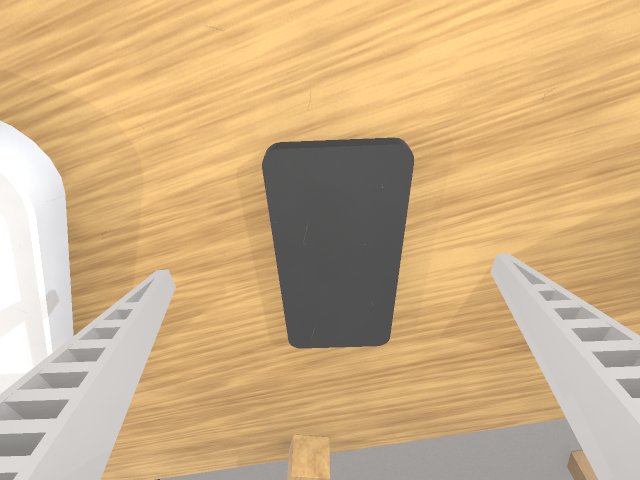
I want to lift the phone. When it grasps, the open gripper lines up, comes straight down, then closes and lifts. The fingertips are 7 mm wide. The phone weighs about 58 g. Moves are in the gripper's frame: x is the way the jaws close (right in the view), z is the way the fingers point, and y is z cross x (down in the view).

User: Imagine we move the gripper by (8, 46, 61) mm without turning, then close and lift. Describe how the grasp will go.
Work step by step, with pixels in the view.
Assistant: Open fingertips: (251, 262) and (437, 253)
Their height above the table: 4 mm
Way in: clear.
The fingers overlap it by 4 mm from their tips.
Width at the pads: 64 mm
Once gripped, the pads press on it head-on.
Weight: about 58 g
Center of mass: (338, 264), 4 mm horizontally from the middle of where it's gripped
The pads can hold that.
Answer: It's held firmly, and lifts cleanly.
